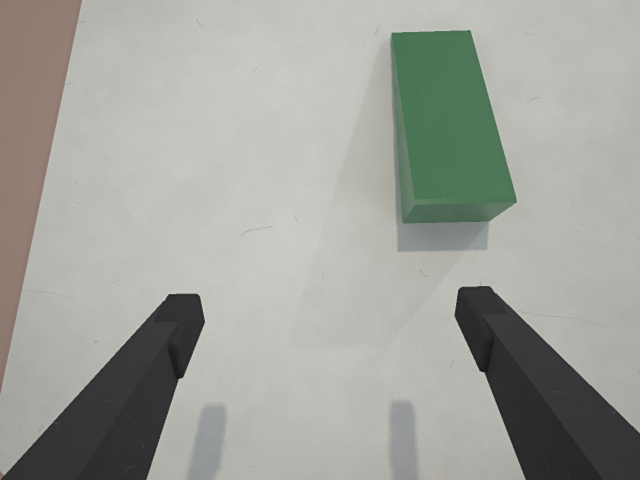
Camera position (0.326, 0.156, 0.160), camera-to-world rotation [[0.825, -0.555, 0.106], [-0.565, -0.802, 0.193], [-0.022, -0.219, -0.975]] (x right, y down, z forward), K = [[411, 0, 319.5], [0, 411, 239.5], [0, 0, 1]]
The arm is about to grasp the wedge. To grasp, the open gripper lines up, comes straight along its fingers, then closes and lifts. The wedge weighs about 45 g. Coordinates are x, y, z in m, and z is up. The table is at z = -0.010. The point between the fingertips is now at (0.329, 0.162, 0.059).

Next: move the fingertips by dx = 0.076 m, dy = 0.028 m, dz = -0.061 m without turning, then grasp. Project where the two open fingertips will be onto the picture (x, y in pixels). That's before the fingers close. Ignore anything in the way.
(367, 157) and (513, 153)

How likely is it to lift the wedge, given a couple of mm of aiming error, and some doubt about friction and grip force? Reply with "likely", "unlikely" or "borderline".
likely

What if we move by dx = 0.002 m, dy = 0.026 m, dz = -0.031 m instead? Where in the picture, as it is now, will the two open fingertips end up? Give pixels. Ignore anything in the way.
(195, 245) and (380, 240)

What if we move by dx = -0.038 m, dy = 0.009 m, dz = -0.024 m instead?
(101, 361) and (308, 356)

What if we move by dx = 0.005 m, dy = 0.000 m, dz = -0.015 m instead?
(235, 300) and (454, 295)
